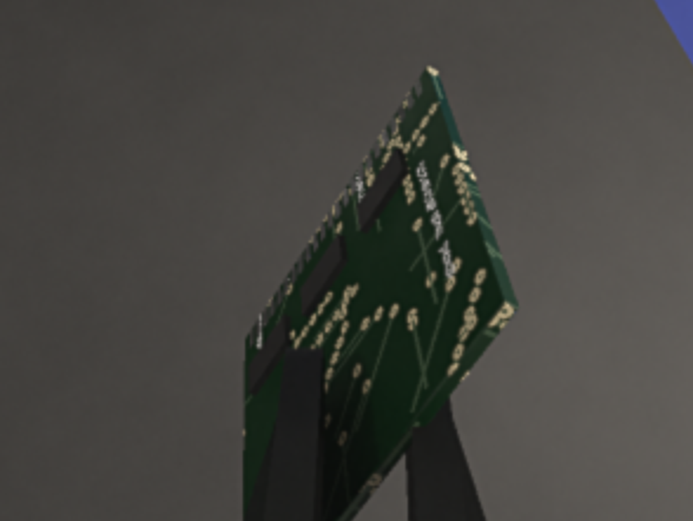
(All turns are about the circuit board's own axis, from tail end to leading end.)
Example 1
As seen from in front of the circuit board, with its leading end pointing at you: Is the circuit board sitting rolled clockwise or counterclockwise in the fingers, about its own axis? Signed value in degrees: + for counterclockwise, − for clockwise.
31
